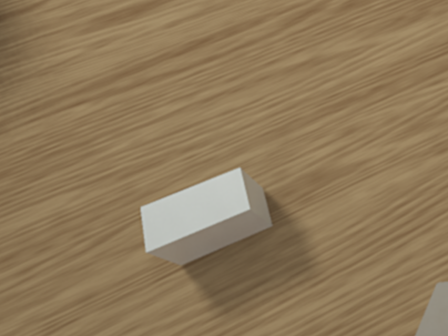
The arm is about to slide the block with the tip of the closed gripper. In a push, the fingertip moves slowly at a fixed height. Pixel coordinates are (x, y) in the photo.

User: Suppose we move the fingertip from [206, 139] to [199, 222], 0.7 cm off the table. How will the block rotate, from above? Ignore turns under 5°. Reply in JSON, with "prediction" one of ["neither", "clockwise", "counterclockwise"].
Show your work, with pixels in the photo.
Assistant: In the photo, it goes mostly down.
The center of mass is at [210, 217]. Projected to the push's height, it's at [217, 221].
The push's line passes left of the center of mass.
Pushing down, left of the center of mass, turns it counterclockwise.
Answer: {"prediction": "counterclockwise"}
